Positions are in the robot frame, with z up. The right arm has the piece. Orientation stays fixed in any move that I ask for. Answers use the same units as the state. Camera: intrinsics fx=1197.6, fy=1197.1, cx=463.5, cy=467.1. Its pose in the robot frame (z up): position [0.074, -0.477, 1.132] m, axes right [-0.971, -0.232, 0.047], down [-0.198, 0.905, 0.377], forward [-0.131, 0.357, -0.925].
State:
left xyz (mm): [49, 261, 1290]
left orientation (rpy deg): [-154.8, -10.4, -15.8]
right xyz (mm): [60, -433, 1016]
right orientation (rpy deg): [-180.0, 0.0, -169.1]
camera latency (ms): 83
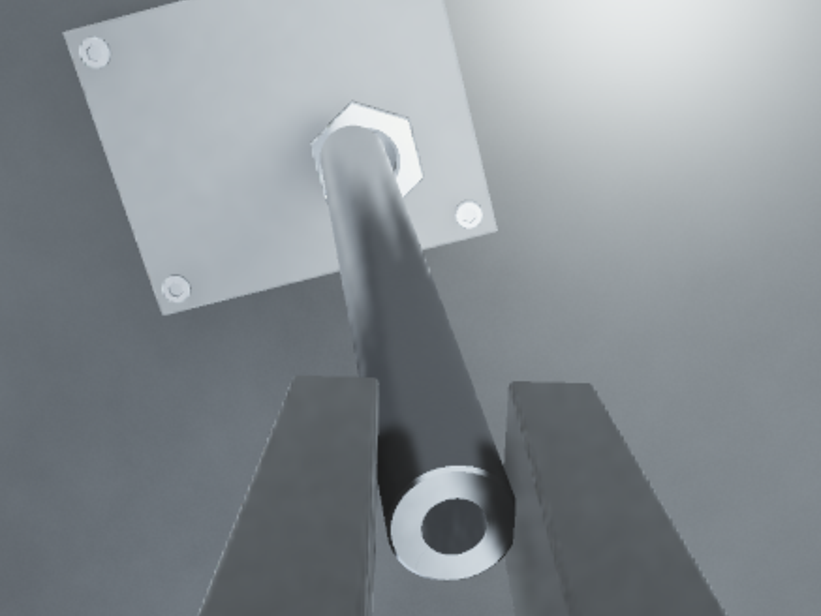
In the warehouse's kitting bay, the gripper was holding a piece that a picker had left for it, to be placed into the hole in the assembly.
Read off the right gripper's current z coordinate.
1016 mm
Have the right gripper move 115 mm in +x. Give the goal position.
[175, -433, 1016]
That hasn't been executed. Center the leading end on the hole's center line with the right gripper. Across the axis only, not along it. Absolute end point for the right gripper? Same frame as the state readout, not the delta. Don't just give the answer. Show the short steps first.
Now at [60, -433, 1016]
Move by [-3, 5, 0]
x: 60 - 3 = 57
y: -433 + 5 = -428
z: 1016 + 0 = 1016
So: [57, -428, 1016]
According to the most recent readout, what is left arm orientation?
[-154.8, -10.4, -15.8]
